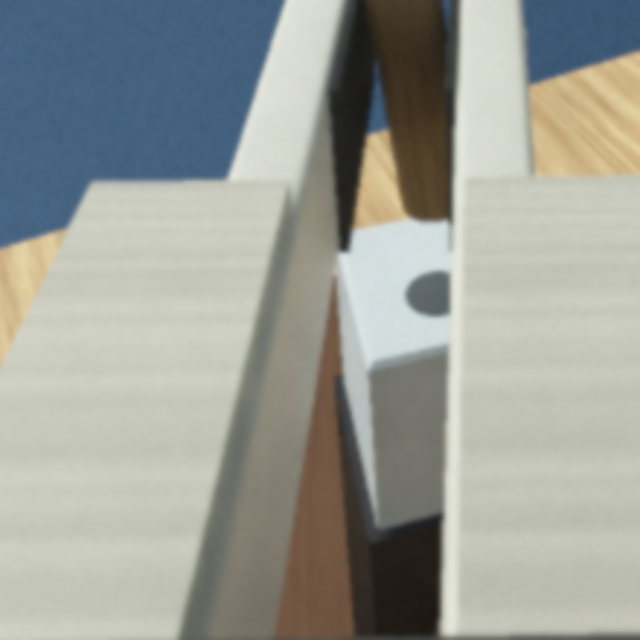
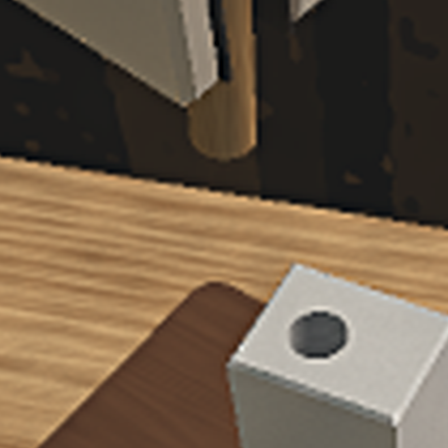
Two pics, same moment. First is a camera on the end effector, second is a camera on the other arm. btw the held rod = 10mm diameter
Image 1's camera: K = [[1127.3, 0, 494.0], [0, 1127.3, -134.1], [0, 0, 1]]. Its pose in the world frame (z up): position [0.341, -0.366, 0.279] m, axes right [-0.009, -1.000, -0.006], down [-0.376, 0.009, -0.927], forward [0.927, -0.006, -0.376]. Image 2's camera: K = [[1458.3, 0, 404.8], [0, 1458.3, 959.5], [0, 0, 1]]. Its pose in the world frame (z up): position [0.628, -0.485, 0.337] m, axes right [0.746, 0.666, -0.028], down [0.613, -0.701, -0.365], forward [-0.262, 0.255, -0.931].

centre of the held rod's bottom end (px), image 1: (436, 199)
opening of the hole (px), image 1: (436, 293)
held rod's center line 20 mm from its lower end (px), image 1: (417, 78)
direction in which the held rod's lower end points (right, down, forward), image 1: [0.12, 0.93, 0.36]
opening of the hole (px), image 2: (318, 335)
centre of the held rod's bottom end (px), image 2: (223, 137)
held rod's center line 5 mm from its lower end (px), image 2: (221, 106)
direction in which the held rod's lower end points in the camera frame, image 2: [-0.06, 0.43, 0.90]
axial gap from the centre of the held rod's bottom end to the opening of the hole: 30.9 mm
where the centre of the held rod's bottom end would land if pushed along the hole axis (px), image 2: (249, 296)
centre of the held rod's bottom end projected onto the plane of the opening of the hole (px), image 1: (441, 365)
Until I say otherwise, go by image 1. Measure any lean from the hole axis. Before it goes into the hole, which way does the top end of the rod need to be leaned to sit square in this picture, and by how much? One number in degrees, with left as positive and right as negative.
-6°
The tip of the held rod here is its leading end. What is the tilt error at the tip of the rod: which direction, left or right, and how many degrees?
Right, 6°
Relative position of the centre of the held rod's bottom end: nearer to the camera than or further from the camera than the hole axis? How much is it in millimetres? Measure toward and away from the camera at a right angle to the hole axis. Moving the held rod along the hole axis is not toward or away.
15.2 mm nearer
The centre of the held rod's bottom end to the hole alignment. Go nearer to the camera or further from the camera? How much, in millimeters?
15.2 mm further
